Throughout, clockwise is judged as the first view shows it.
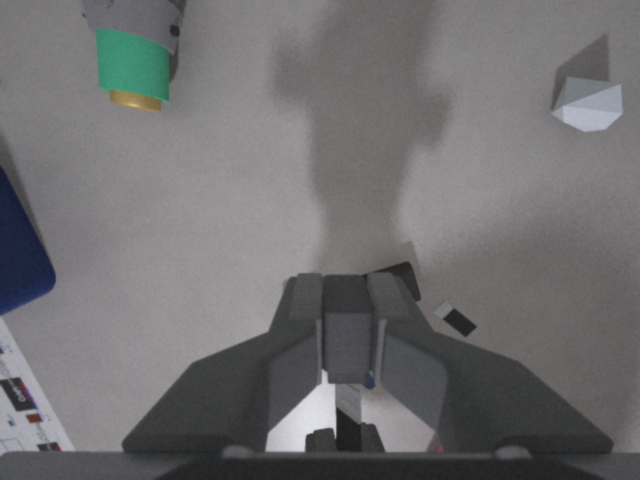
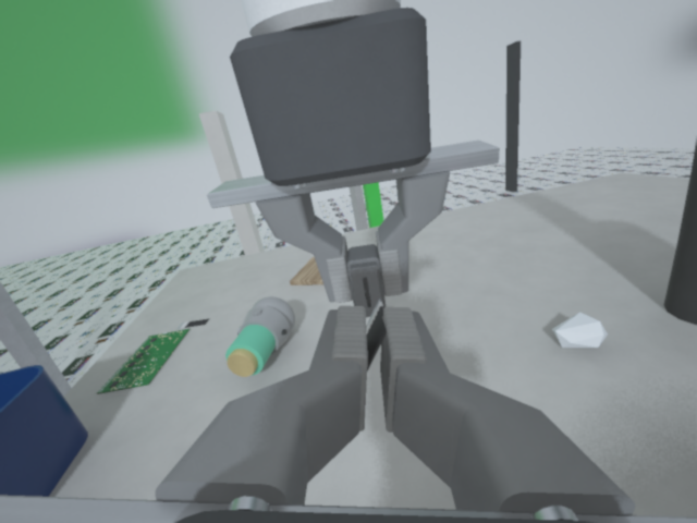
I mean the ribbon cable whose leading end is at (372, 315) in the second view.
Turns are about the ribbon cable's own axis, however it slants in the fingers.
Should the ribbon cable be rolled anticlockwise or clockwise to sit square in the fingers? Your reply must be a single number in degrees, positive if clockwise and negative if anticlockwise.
+24
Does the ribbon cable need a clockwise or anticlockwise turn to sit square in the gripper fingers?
clockwise
